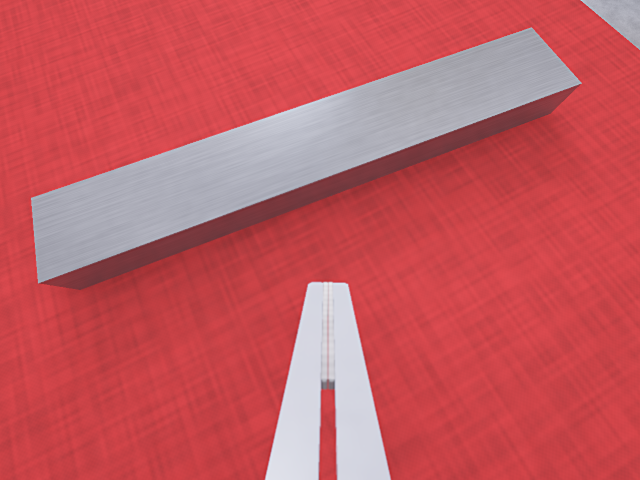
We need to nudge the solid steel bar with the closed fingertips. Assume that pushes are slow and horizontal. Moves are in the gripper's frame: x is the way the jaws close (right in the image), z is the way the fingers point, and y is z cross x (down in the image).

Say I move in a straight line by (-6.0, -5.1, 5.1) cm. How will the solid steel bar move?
It slides, and turns clockwise by about 20° (seen from above).

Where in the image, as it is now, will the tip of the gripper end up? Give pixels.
(200, 131)

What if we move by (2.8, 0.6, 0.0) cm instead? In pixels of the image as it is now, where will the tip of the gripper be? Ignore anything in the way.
(398, 298)

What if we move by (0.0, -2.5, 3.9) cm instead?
(328, 193)
